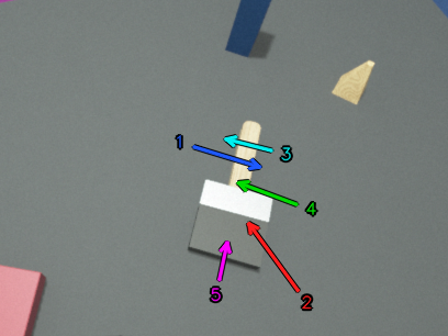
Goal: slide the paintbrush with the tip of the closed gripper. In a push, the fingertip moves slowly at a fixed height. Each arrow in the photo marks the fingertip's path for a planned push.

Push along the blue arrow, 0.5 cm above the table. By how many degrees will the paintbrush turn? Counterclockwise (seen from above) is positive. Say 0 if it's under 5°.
-26
